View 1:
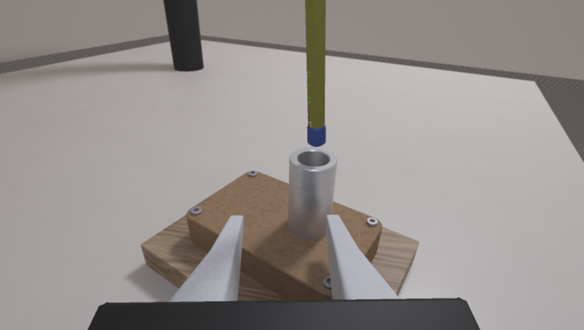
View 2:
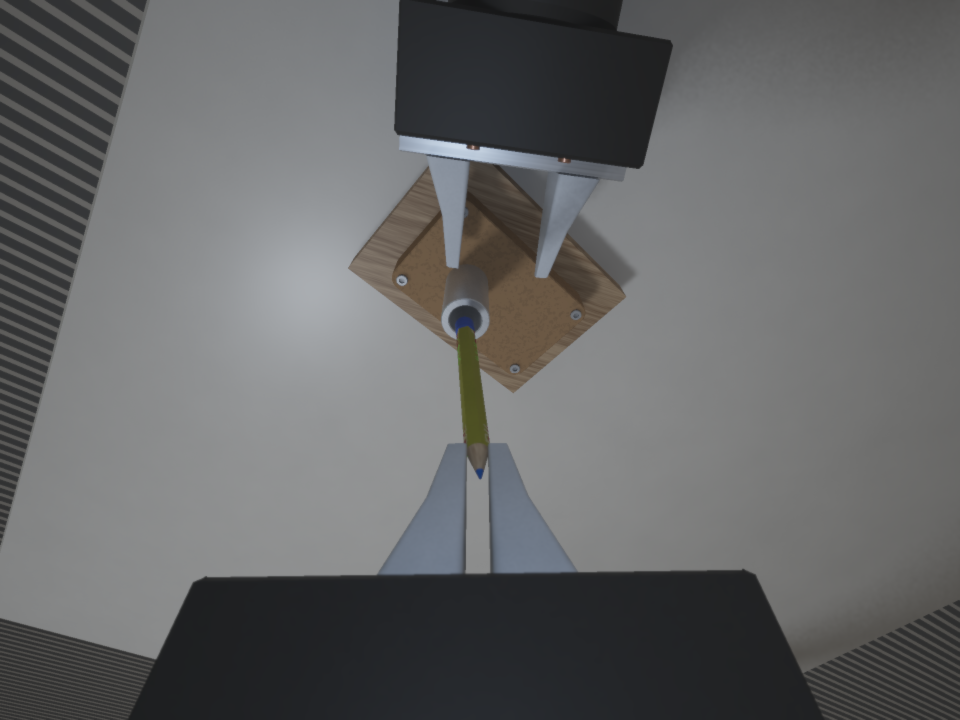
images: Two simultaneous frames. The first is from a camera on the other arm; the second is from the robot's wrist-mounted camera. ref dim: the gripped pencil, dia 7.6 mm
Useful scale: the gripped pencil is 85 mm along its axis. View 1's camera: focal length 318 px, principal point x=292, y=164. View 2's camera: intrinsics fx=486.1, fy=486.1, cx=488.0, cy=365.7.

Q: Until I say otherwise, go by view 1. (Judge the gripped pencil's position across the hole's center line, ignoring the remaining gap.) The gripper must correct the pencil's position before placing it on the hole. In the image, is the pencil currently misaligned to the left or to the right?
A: To the right
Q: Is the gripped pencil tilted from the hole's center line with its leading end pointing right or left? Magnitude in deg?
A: 4° right
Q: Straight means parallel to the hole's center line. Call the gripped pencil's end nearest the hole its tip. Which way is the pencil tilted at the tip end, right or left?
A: Right
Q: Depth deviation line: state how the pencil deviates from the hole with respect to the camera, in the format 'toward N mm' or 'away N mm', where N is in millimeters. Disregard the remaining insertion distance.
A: toward 2.9 mm
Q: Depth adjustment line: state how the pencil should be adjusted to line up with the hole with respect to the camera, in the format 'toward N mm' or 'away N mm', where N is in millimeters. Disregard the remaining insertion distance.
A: away 2.9 mm
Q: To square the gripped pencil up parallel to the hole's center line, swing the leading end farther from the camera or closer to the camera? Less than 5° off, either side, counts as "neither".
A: neither
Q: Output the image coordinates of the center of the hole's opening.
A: x=313, y=157
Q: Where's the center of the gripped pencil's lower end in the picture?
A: x=316, y=143
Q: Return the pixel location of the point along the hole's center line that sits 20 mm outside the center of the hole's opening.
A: x=316, y=114
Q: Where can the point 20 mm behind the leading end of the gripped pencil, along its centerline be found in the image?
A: x=316, y=96
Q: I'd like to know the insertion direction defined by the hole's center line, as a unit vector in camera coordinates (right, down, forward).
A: [-0.02, 0.86, 0.51]
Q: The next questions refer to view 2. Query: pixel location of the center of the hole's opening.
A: x=465, y=320
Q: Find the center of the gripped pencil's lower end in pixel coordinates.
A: x=464, y=323
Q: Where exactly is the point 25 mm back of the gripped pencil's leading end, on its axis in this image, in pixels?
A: x=467, y=356
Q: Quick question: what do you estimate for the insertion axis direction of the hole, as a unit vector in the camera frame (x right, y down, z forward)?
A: [-0.02, -0.55, 0.83]
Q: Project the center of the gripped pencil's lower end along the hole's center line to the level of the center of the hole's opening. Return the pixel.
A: x=464, y=314
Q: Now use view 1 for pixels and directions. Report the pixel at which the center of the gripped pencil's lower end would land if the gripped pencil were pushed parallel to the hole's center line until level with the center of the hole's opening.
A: x=315, y=161
